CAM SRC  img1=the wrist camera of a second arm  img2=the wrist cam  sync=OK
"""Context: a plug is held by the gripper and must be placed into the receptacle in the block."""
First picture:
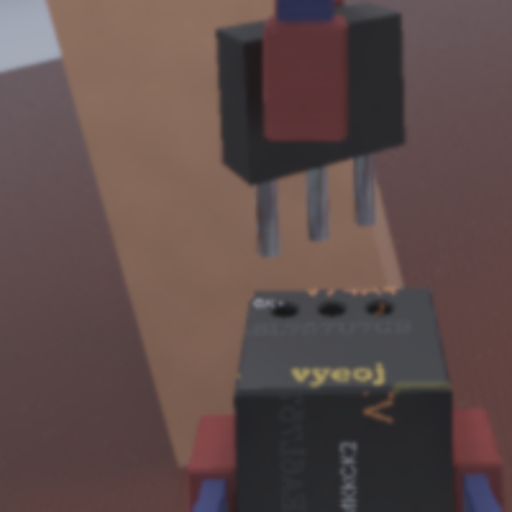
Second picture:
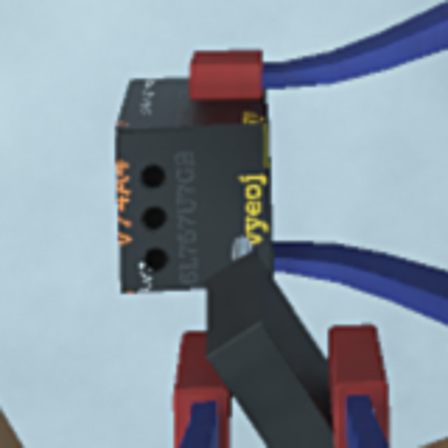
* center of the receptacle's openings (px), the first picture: (332, 308)
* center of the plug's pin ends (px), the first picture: (318, 236)
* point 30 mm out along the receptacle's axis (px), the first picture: (328, 134)
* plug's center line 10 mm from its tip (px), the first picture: (316, 170)
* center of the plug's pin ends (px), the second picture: (267, 284)
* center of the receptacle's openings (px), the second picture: (154, 219)
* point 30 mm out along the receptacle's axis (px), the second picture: (140, 308)
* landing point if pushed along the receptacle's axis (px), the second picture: (263, 222)
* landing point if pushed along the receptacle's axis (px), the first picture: (322, 382)
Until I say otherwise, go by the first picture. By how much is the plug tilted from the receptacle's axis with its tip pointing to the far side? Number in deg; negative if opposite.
2
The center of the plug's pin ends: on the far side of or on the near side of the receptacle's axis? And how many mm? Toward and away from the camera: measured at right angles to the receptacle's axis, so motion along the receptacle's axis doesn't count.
near side, 20 mm
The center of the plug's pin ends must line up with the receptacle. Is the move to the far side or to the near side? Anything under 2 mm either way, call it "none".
far side
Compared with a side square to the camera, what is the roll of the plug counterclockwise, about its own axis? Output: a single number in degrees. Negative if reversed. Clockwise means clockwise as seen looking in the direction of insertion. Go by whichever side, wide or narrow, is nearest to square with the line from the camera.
29
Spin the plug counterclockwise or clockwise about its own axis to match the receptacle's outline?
clockwise
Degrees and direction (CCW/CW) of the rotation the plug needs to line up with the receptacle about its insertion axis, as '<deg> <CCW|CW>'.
30 CW
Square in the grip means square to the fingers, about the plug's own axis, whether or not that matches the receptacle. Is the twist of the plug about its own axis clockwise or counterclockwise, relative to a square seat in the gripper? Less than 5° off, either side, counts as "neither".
counterclockwise
